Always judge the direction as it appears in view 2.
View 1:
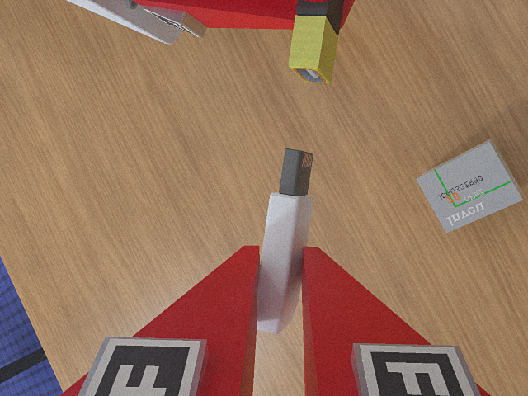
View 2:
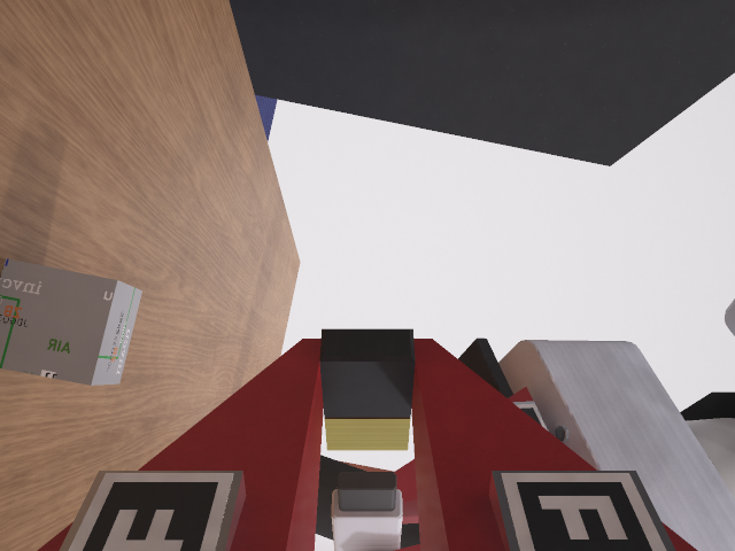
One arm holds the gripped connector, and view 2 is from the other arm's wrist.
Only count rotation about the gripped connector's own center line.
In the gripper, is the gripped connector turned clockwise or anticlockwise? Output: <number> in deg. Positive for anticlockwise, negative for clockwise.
-17
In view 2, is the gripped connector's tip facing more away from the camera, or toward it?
Toward
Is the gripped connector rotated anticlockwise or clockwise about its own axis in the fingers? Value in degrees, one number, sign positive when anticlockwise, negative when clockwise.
-17
